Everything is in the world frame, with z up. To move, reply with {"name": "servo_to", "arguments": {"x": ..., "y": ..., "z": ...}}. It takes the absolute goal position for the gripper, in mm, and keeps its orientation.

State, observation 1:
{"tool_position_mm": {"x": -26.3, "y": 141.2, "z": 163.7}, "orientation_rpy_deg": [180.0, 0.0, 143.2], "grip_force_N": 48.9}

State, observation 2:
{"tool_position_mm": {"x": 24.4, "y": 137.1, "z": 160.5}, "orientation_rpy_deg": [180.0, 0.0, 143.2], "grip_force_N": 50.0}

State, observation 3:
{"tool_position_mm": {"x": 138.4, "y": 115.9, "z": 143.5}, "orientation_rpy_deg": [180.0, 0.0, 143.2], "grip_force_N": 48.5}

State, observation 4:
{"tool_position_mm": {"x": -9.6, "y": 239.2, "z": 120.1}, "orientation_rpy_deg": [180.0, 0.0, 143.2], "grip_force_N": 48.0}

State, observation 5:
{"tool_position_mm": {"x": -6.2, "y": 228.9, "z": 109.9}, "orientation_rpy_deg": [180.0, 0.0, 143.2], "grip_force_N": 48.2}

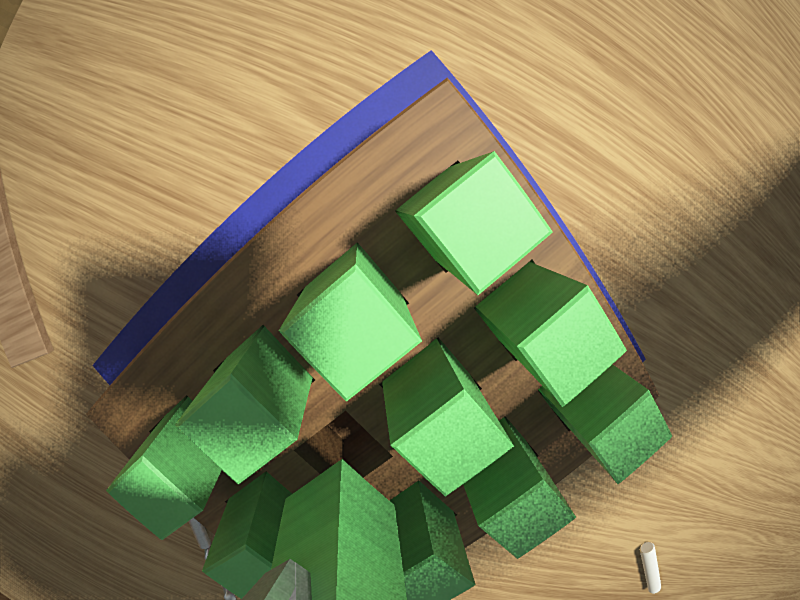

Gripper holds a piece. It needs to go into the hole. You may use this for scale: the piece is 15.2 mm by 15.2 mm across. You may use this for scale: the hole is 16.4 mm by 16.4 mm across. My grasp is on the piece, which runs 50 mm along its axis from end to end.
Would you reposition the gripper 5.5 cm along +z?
{"name": "servo_to", "arguments": {"x": -6.2, "y": 228.9, "z": 164.9}}
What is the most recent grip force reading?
48.2 N
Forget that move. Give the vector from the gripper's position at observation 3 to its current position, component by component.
{"x": -144.6, "y": 113.0, "z": -33.6}
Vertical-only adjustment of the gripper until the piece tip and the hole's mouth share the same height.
{"name": "servo_to", "arguments": {"x": -6.2, "y": 228.9, "z": 92.7}}
